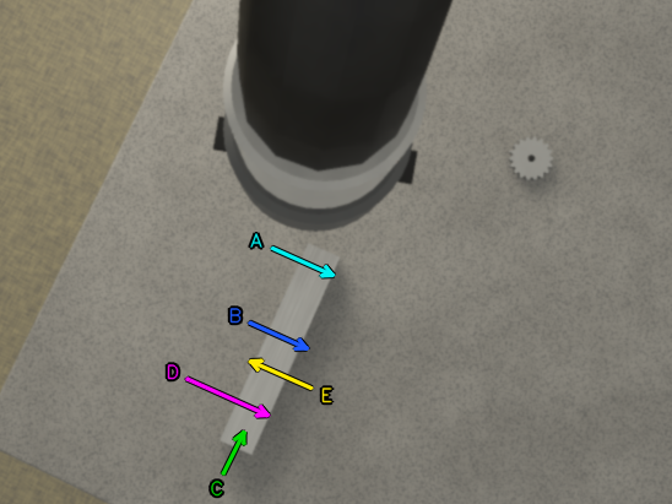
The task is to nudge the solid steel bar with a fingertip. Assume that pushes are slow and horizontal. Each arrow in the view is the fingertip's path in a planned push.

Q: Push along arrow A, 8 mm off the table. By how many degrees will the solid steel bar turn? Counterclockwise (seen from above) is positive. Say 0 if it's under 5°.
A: -20
